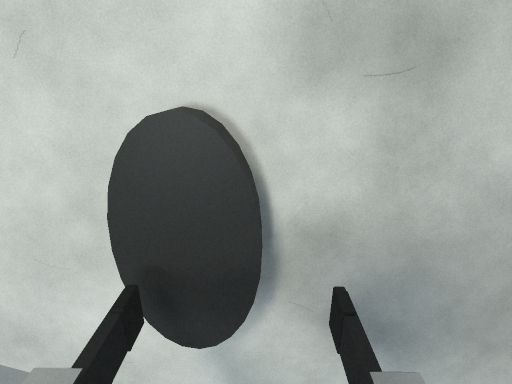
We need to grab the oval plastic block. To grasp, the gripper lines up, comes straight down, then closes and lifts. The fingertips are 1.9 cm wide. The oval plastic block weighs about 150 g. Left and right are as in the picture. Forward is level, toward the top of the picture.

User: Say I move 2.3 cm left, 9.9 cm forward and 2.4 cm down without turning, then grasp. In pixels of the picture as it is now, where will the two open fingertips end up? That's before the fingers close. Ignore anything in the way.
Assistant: (74, 74) and (282, 75)

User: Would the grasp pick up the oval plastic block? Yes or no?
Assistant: No

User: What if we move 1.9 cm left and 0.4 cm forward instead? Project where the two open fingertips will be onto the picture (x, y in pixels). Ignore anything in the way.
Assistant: (99, 297) and (289, 299)

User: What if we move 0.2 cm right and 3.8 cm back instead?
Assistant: (155, 363) and (327, 365)

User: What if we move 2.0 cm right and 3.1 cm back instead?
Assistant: (190, 354) and (365, 356)

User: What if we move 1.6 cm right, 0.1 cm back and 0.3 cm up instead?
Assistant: (174, 311) and (367, 313)
